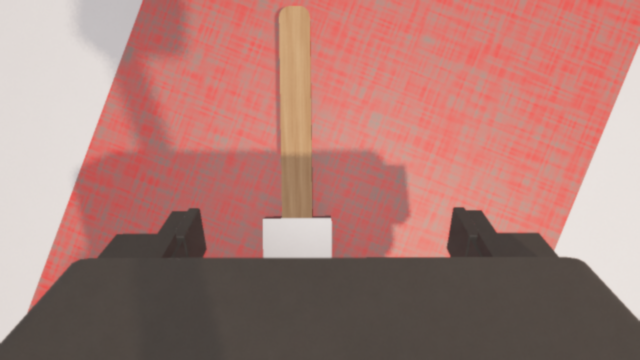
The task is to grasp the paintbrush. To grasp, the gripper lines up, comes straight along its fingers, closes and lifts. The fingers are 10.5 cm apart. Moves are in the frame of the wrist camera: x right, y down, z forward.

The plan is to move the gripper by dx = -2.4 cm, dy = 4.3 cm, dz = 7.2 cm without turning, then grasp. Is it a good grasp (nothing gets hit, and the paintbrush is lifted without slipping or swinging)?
Yes

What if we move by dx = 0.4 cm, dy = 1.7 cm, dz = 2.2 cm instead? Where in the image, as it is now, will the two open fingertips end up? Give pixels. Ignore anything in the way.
[224, 257] and [442, 257]

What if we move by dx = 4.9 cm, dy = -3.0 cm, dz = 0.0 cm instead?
[316, 158] and [563, 156]

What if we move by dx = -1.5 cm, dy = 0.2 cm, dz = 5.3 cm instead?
[203, 221] and [391, 220]

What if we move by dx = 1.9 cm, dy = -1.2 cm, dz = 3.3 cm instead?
[260, 198] and [466, 197]
